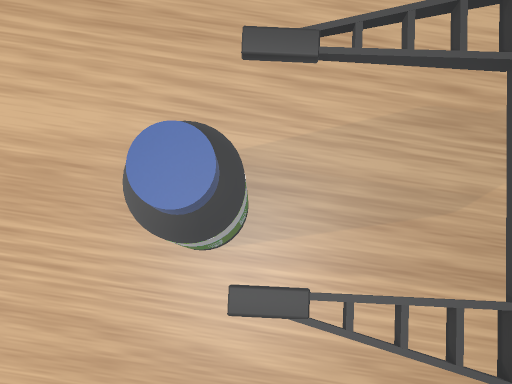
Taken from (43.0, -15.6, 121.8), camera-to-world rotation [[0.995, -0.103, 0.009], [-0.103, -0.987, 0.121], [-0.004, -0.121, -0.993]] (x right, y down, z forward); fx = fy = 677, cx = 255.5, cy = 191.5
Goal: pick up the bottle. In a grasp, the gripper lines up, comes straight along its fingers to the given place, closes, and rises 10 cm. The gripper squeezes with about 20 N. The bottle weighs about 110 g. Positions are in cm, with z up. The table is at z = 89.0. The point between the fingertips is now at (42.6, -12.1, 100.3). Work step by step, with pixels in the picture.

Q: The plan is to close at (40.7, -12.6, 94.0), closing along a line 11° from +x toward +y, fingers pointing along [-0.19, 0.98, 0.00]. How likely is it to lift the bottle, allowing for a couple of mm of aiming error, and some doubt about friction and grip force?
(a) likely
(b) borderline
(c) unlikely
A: Open fingertips: (109, 233) and (281, 181)
Their height above the table: 5.0 cm
Way in: clear.
The fingers overlap it by 1.6 cm from their tips.
Width at the pads: 4.1 cm
Once gripped, the pads press on it about 20° from head-on.
Weight: about 110 g
Center of mass: (192, 191)
The pads can hold that.
Answer: a
